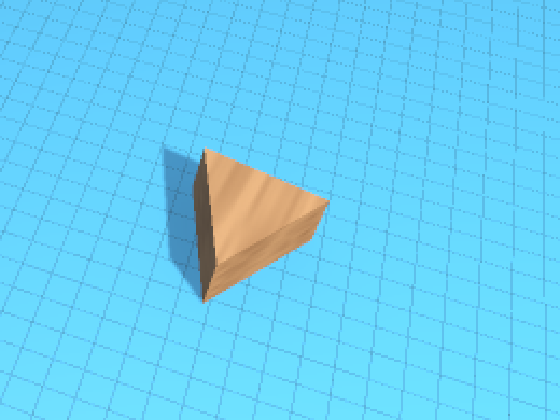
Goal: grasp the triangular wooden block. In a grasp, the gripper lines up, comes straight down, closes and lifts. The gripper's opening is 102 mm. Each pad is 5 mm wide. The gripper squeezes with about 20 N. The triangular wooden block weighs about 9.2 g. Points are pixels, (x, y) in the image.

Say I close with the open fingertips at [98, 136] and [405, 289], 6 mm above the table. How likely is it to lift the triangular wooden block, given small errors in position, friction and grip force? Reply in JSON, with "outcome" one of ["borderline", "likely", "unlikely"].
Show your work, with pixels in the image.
Way in: clear.
The fingers overlap it by 13 mm from their tips.
Width at the pads: 37 mm
Once gripped, the pads press on it about 25° from head-on.
Weight: about 9.2 g
Center of mass: [242, 222], 9 mm horizontally from the middle of where it's gripped
The pads can hold that.
Answer: {"outcome": "likely"}
